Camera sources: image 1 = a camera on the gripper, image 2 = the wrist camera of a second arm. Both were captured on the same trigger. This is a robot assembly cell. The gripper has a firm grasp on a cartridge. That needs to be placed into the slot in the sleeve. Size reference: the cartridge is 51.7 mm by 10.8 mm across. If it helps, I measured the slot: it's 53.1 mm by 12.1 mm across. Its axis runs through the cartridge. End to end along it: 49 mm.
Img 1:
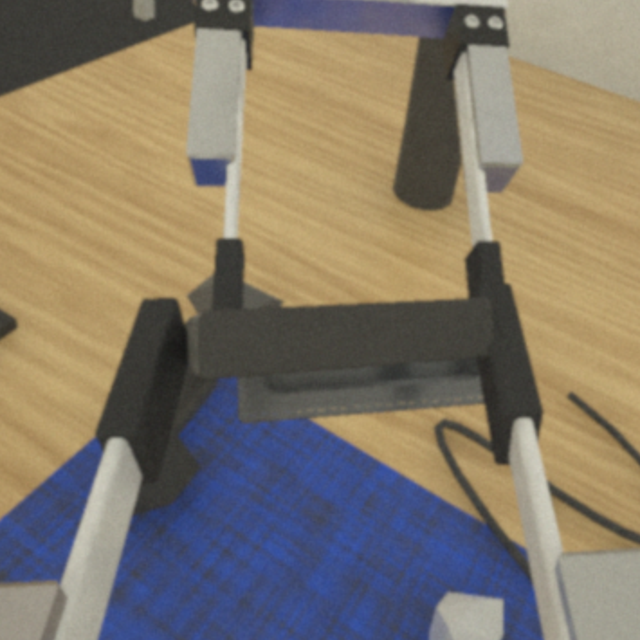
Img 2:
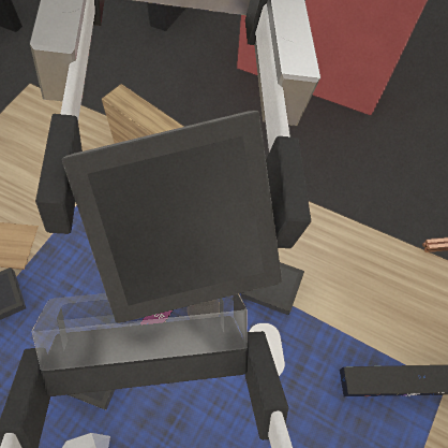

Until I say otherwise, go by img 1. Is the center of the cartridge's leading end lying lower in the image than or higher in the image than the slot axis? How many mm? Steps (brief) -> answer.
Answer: Leading end at (300, 334), slot at (374, 361)
Gap along the axis ≈ 4.1 mm
Pushed straight in, it lands at (299, 334)
Its miss has a component of 27.9 px up in the image
Scale that way ≈ 4.21 px/mm
Offset = 27.9 / 4.21 = 6.6 mm
So: 6.6 mm higher
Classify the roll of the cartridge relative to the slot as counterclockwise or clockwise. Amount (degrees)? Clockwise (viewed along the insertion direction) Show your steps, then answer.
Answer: Across its leading end, its midline runs from (299, 311) to (301, 357)
Matched to the slot, that would run from (299, 311) to (301, 357)
So it's rolled about 0°
So: 0°
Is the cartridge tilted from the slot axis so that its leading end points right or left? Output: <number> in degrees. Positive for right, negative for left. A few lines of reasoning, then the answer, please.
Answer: Leading end at (300, 334)
30 mm back along its center line: (330, 334)
If it were straight, that would be at (307, 338)
The difference has a component of 23.9 px right
At about 5.18 px/mm, that's 23.9 / 5.18 = 4.6 mm
Its back end leans asin(4.6 / 30) = 9° that way, so its leading end points left
So: -9
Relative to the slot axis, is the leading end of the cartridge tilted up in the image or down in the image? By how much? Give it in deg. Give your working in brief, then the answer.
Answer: Leading end at (300, 334)
30 mm back along its center line: (330, 334)
If it were straight, that would be at (307, 338)
The difference has a component of 3.0 px up in the image
At about 5.27 px/mm, that's 3.0 / 5.27 = 0.6 mm
Its back end leans asin(0.6 / 30) = 1° that way, so its leading end points down in the image
So: 1° down
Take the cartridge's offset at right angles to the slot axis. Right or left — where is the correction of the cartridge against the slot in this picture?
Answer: Right
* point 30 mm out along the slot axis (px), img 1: (396, 370)
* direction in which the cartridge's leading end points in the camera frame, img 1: [-0.33, 0.18, 0.93]
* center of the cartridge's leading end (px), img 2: (197, 296)
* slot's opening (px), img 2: (141, 303)
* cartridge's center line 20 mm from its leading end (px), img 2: (183, 235)
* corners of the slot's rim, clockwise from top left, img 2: (62, 304), (218, 288), (224, 303), (55, 320)
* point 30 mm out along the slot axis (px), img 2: (130, 213)
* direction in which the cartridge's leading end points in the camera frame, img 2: [0.22, 0.90, 0.39]
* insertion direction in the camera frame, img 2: [0.06, 0.93, 0.37]
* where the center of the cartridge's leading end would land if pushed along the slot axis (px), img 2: (198, 308)
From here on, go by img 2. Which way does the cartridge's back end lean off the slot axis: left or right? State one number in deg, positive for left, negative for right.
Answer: 9
